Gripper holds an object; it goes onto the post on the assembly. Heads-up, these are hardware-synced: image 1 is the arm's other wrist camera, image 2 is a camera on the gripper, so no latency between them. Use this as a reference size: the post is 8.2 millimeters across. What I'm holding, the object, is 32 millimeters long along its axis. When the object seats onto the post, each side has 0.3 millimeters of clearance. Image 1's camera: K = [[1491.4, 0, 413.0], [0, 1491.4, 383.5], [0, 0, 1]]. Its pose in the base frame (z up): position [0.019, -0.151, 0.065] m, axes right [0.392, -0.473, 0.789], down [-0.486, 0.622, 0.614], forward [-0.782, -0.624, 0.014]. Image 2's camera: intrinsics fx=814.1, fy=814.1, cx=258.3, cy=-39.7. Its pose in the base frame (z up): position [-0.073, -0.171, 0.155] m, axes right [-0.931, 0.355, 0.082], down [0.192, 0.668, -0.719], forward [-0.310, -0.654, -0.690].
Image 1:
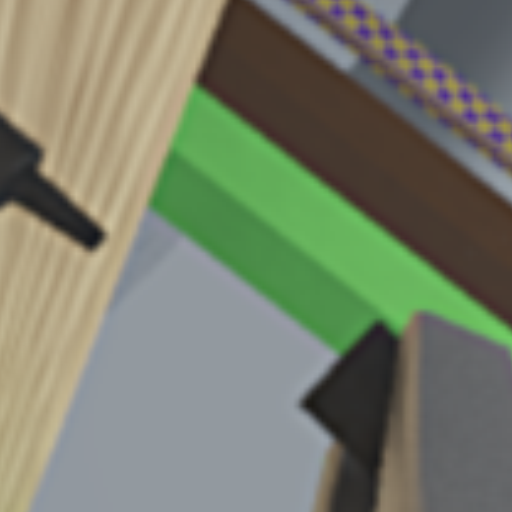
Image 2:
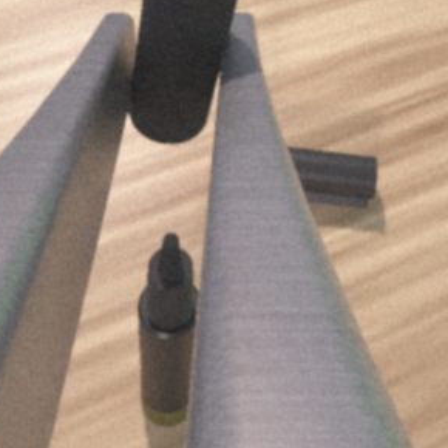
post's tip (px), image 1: [100, 243]
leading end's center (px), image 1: [336, 360]
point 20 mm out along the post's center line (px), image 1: [276, 380]
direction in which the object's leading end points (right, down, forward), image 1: [-0.73, -0.68, -0.07]
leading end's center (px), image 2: [168, 111]
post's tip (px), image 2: [170, 239]
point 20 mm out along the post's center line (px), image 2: [171, 169]
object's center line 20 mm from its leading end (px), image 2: [186, 17]
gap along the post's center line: 23.0 mm
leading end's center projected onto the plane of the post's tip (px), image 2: [167, 196]
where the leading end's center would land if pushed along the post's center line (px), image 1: [143, 209]

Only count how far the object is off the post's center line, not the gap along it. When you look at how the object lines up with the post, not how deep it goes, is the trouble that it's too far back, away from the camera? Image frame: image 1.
Yes

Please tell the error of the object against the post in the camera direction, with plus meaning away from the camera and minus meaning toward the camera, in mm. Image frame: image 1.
+5.6 mm

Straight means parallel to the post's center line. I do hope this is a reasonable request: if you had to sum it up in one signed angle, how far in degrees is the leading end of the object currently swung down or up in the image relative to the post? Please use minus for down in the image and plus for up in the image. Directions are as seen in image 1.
+5.1°

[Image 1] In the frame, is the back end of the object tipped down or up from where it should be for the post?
down

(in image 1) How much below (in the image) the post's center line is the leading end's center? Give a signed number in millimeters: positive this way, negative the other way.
-4.8

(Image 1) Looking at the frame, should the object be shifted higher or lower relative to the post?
Lower

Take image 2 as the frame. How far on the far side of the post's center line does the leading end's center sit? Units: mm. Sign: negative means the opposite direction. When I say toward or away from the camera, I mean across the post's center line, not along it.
7.4
